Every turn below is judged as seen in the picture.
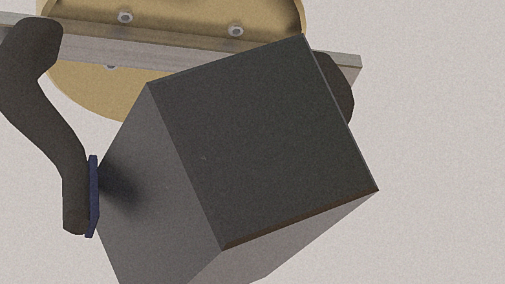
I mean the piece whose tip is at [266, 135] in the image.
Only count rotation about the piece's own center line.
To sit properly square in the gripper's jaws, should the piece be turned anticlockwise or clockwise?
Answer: Clockwise
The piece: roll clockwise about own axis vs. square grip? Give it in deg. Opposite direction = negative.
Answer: -25
